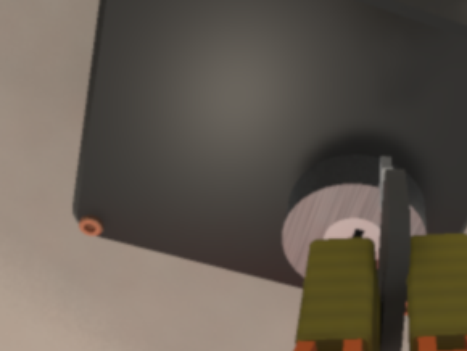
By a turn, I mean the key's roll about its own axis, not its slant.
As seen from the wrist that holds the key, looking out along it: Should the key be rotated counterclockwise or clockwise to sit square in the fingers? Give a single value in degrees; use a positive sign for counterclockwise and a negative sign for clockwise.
6.9
